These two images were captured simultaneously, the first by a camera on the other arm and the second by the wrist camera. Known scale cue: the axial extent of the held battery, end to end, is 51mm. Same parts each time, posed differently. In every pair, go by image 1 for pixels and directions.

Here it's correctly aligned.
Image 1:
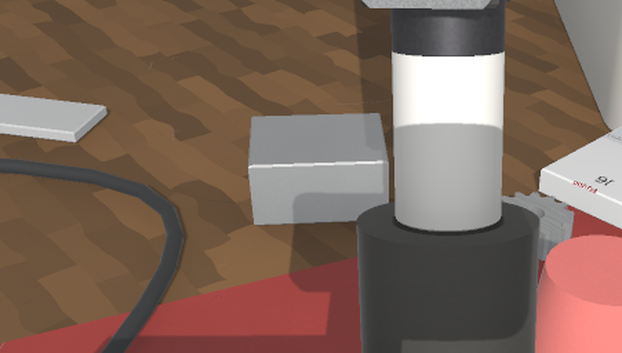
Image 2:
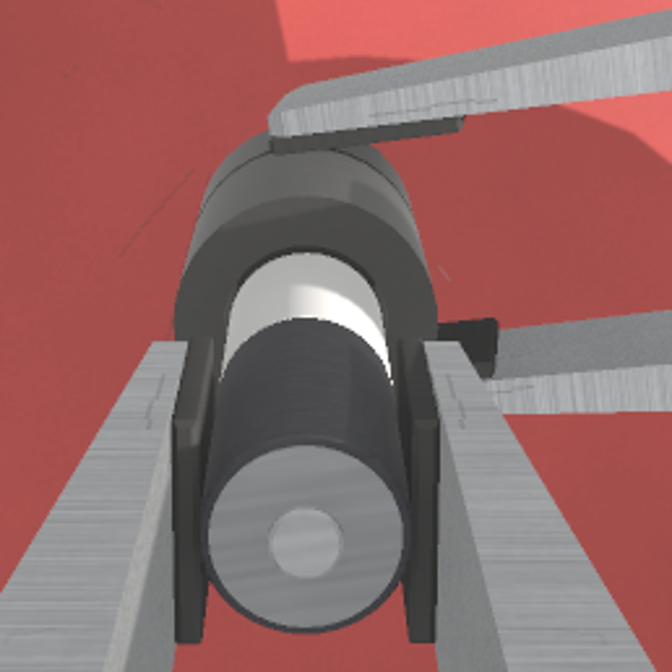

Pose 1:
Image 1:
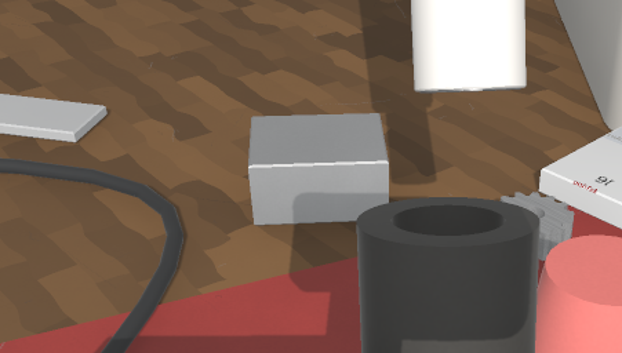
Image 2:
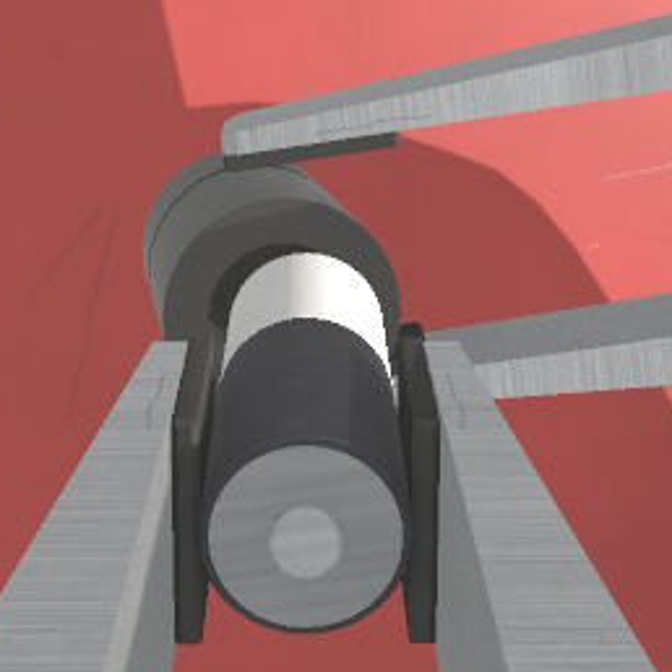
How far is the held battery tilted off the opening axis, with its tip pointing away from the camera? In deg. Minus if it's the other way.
-9
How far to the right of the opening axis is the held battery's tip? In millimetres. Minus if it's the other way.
2.8
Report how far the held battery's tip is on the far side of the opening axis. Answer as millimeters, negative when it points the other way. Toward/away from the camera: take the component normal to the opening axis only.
-0.3
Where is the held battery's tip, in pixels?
[470, 91]
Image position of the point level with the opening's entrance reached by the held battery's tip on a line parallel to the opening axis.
[469, 220]

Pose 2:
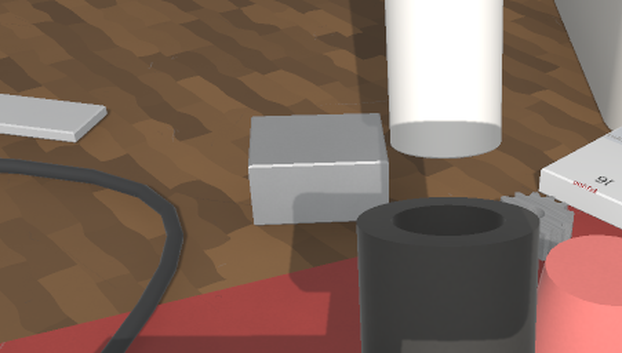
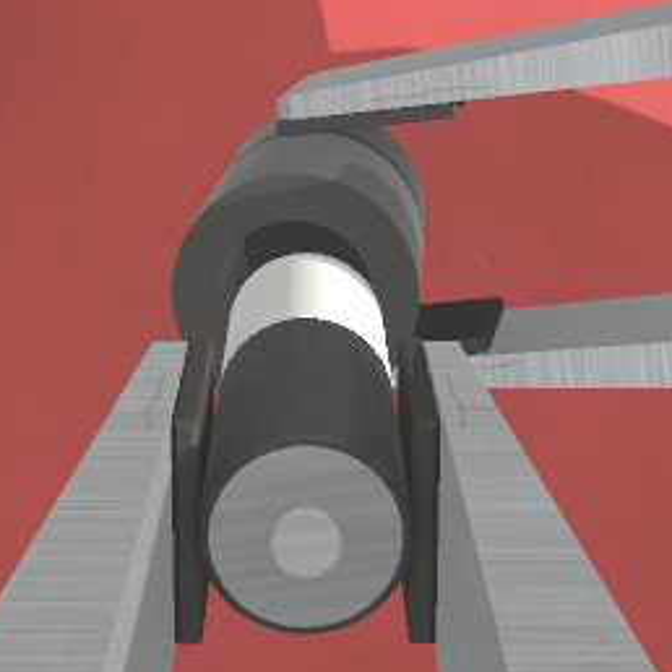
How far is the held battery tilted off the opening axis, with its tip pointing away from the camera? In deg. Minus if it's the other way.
4
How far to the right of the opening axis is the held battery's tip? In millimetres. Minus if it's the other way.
-0.3
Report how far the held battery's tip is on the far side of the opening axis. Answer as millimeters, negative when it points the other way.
-1.9
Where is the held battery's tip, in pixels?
[445, 144]
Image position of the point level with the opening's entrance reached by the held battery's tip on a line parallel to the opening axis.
[445, 223]

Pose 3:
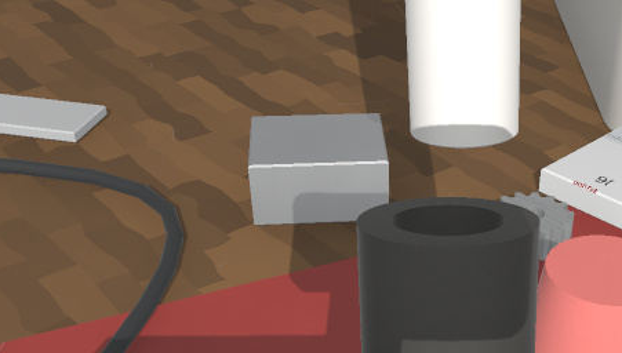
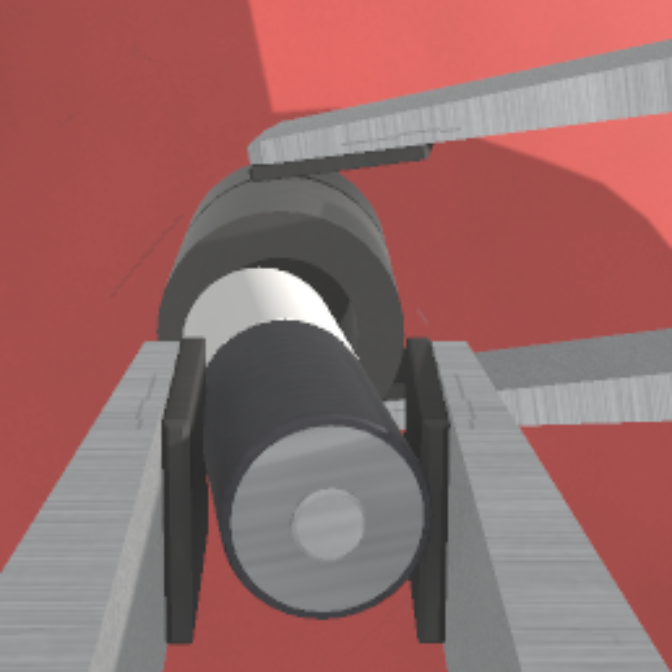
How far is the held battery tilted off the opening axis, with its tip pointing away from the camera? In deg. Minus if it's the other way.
7
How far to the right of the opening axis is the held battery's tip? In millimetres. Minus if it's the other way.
2.2
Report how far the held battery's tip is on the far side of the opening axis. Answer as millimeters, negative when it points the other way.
1.6
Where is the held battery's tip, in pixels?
[464, 133]
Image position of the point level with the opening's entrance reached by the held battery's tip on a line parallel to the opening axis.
[464, 216]
